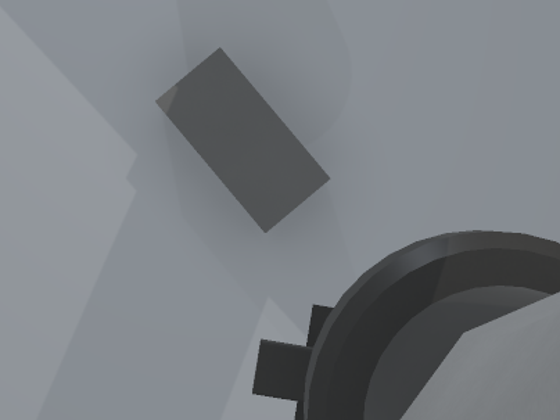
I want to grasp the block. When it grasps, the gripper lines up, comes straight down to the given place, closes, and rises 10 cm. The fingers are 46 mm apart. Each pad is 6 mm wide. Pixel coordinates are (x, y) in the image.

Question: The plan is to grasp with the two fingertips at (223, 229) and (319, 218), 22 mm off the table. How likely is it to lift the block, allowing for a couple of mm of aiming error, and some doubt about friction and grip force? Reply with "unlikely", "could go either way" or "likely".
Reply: unlikely
